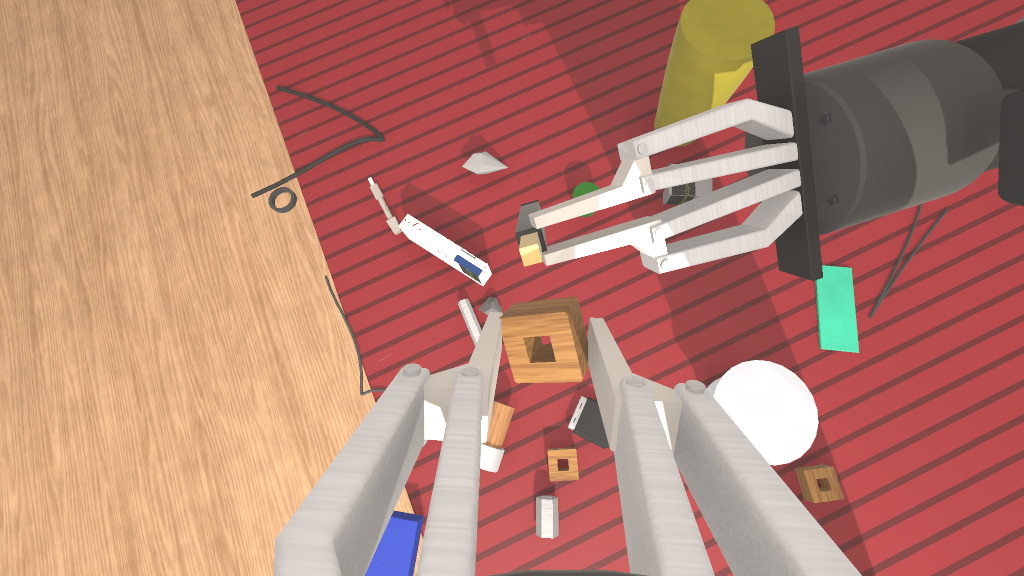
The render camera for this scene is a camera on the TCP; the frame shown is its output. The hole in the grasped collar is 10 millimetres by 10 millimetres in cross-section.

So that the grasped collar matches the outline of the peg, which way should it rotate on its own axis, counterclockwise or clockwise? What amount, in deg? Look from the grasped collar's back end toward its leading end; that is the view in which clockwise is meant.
1 deg counterclockwise

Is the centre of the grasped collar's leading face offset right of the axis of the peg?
Yes

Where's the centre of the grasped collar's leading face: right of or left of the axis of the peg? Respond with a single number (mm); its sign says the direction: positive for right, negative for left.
6.7

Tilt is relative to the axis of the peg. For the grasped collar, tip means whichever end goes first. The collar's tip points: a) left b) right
b

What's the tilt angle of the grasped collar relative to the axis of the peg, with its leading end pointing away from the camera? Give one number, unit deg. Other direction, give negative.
-3

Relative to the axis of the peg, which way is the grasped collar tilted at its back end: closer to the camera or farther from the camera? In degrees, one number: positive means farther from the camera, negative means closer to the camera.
3

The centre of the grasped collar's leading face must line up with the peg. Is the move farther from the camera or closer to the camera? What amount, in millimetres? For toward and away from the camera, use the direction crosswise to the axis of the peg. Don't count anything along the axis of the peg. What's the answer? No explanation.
26.8 mm closer

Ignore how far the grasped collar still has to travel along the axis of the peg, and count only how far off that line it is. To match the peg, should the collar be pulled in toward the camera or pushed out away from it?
Pulled in

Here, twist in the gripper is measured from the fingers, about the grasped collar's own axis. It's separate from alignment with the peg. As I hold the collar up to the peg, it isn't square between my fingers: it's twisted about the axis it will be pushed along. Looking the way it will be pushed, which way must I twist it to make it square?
Clockwise

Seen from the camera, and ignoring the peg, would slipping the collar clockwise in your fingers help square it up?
Yes

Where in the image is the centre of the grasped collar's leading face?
(551, 331)

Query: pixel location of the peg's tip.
(530, 255)

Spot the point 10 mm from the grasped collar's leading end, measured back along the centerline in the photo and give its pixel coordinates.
(543, 343)

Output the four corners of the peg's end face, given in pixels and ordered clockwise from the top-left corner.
(519, 248), (537, 243), (542, 261), (524, 266)

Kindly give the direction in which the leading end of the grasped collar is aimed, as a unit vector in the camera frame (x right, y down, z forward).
[0.38, -0.32, 0.87]

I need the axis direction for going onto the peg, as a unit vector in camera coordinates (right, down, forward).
[0.05, -0.28, 0.96]

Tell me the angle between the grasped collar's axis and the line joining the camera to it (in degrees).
32

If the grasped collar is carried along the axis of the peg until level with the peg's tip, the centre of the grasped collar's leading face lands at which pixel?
(550, 318)

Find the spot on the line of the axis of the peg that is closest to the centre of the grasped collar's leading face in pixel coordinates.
(530, 264)

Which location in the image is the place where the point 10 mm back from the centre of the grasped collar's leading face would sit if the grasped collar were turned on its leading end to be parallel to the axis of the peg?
(553, 343)
